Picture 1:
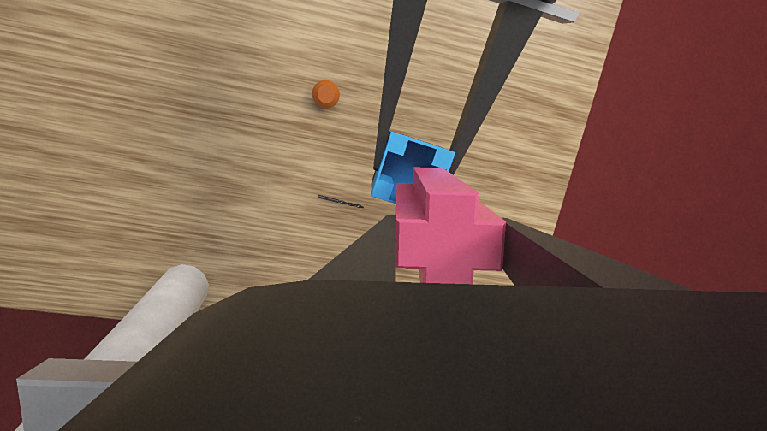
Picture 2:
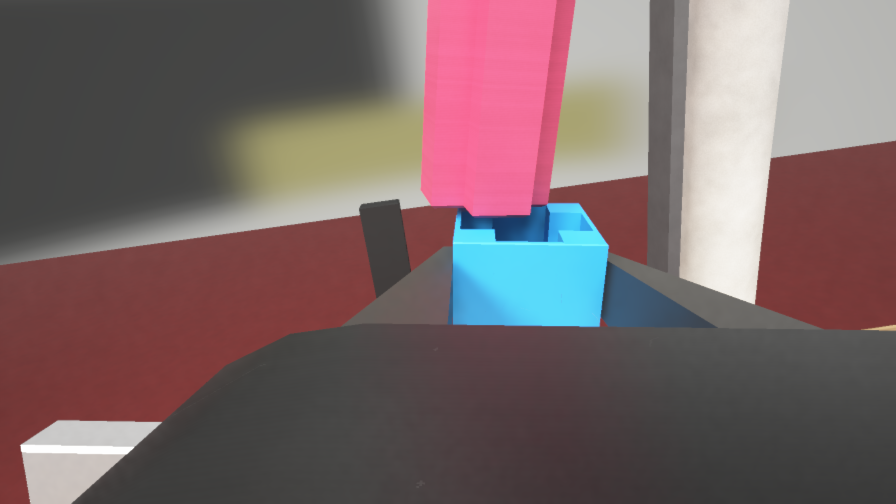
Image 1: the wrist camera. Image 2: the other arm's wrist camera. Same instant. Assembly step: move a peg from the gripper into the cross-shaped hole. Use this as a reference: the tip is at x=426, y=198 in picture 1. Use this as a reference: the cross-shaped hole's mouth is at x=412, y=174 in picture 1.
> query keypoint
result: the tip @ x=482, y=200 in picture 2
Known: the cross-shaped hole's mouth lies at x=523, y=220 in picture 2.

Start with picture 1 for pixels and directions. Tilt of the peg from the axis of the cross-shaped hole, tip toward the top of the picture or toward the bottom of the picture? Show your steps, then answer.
Tip at x=426, y=198
50 mm back along its center line: x=432, y=210
If it were straight, that would be at x=437, y=213
The difference has a component of 3.2 px toward the top of the picture
At about 1.73 px/mm, that's 3.2 / 1.73 = 1.8 mm
Its back end leans asin(1.8 / 50) = 2° that way, so its tip points toward the bottom of the picture
Answer: down

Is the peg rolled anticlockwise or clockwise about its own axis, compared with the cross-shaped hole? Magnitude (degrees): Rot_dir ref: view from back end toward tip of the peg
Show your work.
Across its tip, its midline runs from x=398, y=197 to x=455, y=198
Matched to the cross-shaped hole, that would run from x=399, y=189 to x=454, y=206
So it's rolled about 16° anticlockwise
Answer: anticlockwise, 16°

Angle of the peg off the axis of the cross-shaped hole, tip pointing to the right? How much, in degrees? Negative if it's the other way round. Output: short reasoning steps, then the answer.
Tip at x=426, y=198
50 mm back along its center line: x=432, y=210
If it were straight, that would be at x=437, y=213
The difference has a component of 4.8 px to the left
At about 1.77 px/mm, that's 4.8 / 1.77 = 2.7 mm
Its back end leans asin(2.7 / 50) = 3° that way, so its tip points to the right
Answer: 3

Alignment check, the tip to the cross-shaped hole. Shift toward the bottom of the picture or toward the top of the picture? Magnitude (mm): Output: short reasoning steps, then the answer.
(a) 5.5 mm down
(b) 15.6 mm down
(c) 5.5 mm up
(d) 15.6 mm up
Tip at x=426, y=198, cross-shaped hole at x=412, y=174
Gap along the axis ≈ 3.7 mm
Pushed straight in, it lands at x=426, y=197
Its miss has a component of 22.6 px toward the bottom of the picture
Scale that way ≈ 1.45 px/mm
Offset = 22.6 / 1.45 = 15.6 mm
Answer: d

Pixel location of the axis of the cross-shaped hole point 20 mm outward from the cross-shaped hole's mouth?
x=415, y=178

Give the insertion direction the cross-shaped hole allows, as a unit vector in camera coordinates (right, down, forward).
[-0.02, -0.21, 0.98]

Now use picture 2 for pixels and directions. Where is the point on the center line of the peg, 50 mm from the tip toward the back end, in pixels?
x=495, y=49

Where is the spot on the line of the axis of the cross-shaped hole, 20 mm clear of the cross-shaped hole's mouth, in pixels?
x=526, y=161

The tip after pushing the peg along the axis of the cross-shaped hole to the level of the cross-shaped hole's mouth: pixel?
x=482, y=210

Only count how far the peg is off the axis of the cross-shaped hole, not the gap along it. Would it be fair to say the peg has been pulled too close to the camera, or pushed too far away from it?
pushed

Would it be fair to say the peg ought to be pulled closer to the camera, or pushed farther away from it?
pulled
